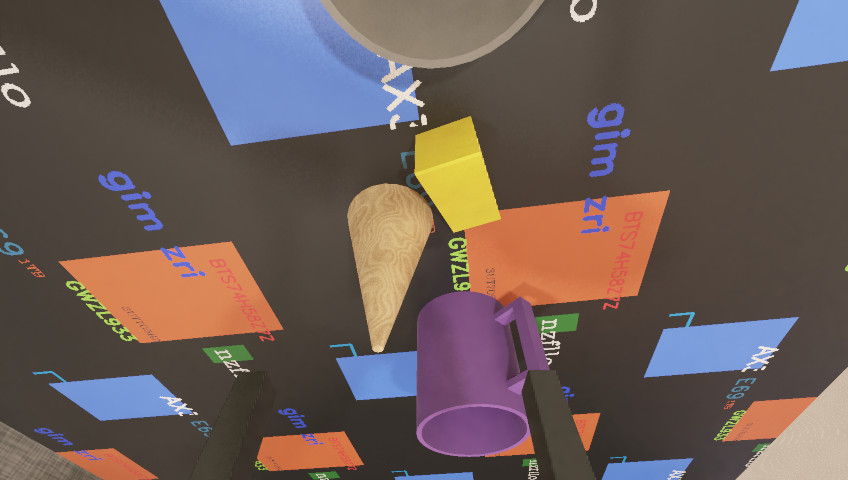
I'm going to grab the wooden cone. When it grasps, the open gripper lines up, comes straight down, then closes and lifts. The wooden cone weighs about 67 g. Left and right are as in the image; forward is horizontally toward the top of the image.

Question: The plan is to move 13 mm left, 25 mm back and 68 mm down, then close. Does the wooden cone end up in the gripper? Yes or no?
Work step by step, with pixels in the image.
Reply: Open fingertips: [298, 285] and [462, 284]
Their height above the table: 84 mm
Way in: clear.
Between the pads: nothing. They close 6 mm to the side of it.
Answer: No

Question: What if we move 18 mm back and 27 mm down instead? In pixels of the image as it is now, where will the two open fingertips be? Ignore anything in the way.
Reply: [302, 345] and [503, 344]

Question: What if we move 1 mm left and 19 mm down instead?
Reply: [284, 334] and [510, 333]

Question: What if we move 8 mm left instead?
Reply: [247, 383] and [499, 382]

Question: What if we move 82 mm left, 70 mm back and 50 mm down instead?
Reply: [179, 367] and [333, 367]

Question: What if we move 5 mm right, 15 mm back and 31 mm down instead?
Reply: [316, 334] and [515, 333]

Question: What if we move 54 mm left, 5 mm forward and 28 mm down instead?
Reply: [145, 309] and [367, 308]

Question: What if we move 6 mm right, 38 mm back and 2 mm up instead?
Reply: [311, 441] and [525, 440]
